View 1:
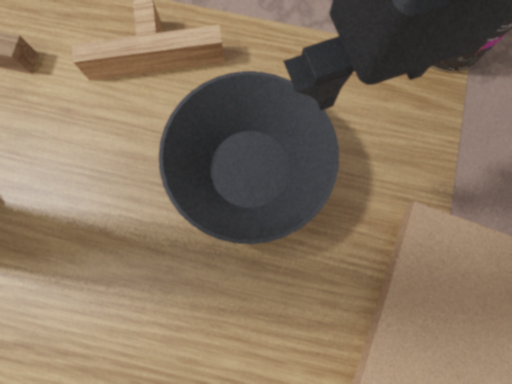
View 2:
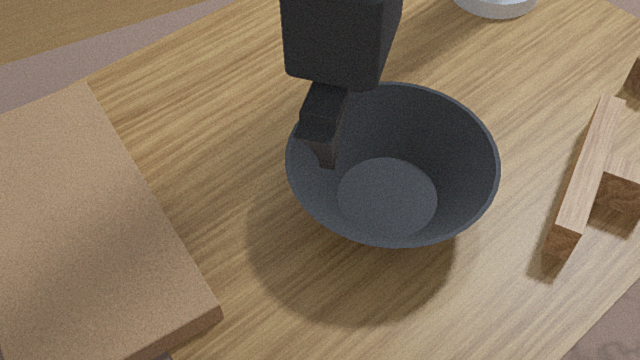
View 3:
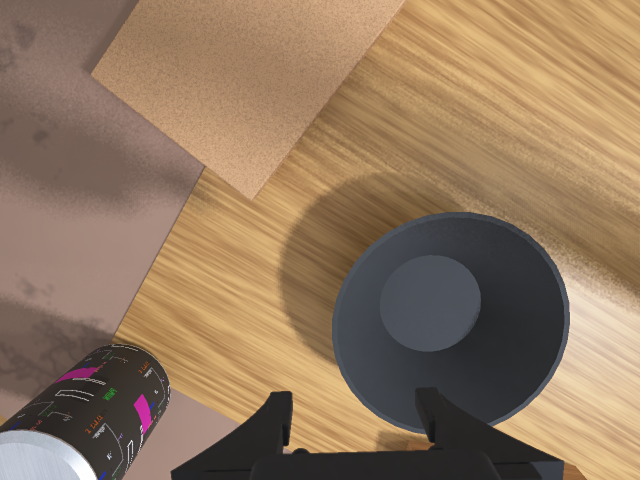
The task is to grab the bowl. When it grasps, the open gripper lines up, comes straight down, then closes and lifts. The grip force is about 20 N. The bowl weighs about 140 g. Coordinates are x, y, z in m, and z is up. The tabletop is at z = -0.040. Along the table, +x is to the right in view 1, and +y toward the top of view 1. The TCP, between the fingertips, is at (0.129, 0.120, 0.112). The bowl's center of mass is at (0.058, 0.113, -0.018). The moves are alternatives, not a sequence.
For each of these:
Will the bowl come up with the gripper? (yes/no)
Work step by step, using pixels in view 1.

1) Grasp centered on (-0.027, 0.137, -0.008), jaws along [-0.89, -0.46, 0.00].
Open fingertips: (130, 146) and (177, 123)
Their height above the table: 0.032 m
Way in: a finger hits the bowl at (180, 109).
Answer: no

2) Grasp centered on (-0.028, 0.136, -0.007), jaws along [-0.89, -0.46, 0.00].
Open fingertips: (128, 147) and (175, 124)
Their height above the table: 0.033 m
Way in: a finger hits the bowl at (173, 119).
Answer: no
